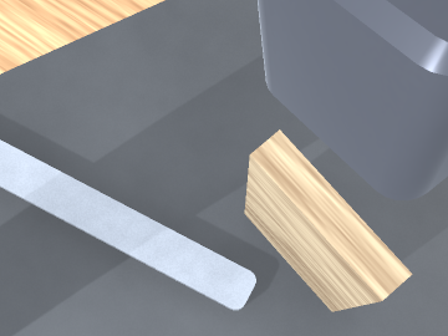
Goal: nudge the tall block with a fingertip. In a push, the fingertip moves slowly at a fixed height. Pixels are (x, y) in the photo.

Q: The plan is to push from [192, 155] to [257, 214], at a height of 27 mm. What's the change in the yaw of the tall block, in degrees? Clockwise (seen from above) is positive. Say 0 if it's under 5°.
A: 0
